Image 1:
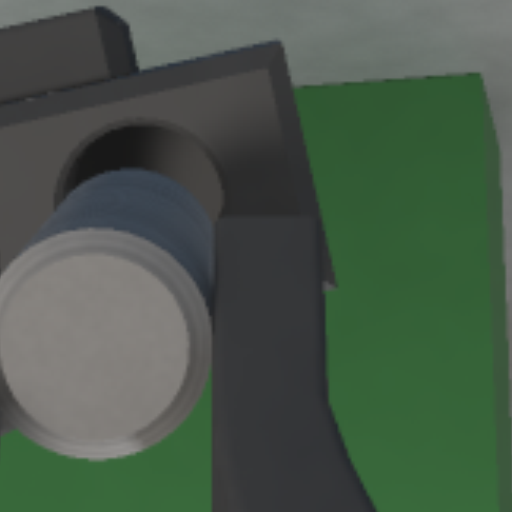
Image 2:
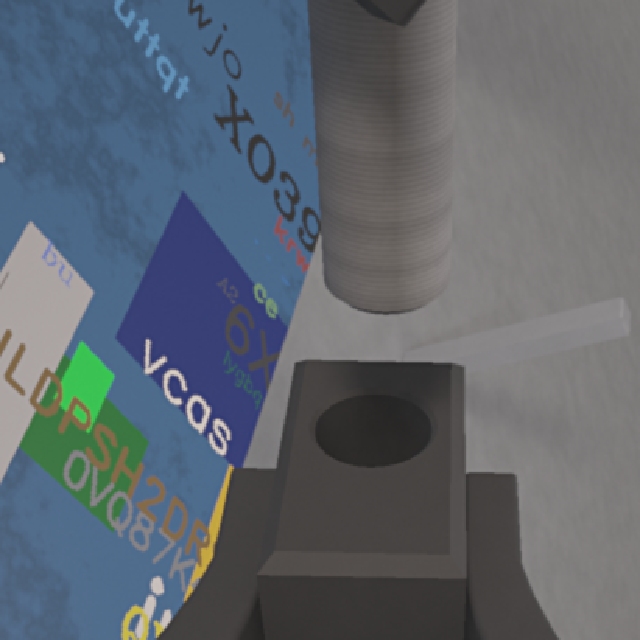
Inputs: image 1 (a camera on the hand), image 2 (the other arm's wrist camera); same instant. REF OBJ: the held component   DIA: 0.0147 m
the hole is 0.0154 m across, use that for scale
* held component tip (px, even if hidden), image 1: [132, 253]
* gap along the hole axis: 21.3 mm
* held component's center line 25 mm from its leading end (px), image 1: [117, 289]
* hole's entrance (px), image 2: [373, 425]

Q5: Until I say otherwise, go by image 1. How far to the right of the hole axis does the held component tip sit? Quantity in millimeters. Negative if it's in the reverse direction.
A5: -0.1
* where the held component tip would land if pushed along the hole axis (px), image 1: [141, 229]
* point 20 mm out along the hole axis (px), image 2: [369, 294]
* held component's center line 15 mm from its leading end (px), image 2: [385, 168]
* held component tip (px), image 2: [387, 287]

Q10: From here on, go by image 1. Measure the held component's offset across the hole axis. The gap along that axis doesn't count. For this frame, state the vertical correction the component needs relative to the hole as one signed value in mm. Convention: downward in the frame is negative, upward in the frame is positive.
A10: +2.2 mm
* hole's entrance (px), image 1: [142, 205]
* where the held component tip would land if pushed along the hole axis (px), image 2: [389, 428]
